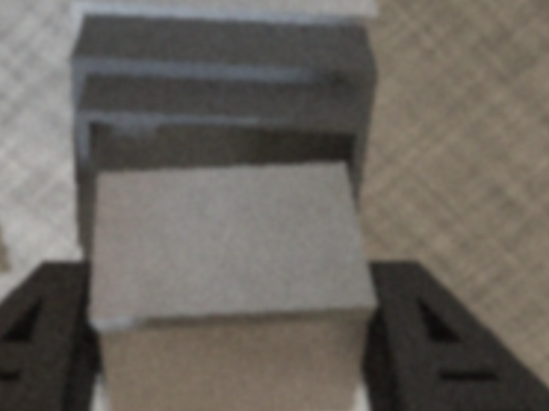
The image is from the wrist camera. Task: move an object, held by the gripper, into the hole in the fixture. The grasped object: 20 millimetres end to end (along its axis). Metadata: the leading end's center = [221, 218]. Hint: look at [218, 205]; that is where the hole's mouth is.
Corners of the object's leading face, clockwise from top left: [107, 173], [335, 163], [324, 258], [117, 268]
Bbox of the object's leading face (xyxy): [107, 163, 335, 268]
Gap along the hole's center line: 8.2 mm
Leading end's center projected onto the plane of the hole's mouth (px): [222, 176]
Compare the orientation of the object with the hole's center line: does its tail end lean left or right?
Right
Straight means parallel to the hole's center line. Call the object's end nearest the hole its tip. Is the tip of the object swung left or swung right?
It's swung left.
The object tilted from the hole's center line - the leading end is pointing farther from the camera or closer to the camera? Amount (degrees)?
Closer, 10.4°
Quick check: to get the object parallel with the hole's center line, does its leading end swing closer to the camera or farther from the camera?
Farther
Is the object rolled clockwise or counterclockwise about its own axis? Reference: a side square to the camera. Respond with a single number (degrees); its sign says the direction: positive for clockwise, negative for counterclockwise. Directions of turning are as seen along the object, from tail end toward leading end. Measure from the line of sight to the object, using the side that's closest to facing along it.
3.1
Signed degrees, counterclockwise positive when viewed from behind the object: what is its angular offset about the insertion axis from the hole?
+3.0
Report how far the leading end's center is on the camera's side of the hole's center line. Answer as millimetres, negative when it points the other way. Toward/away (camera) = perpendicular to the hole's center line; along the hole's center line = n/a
4.2
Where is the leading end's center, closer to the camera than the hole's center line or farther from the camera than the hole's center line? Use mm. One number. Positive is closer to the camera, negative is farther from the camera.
4.2
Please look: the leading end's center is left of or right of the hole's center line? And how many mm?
Right, 0.4 mm
